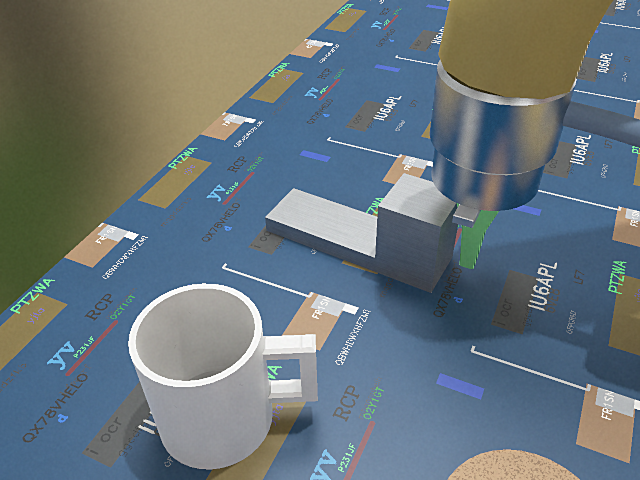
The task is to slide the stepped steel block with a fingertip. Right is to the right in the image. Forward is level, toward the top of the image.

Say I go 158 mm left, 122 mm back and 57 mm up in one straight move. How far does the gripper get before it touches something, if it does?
About 18 mm
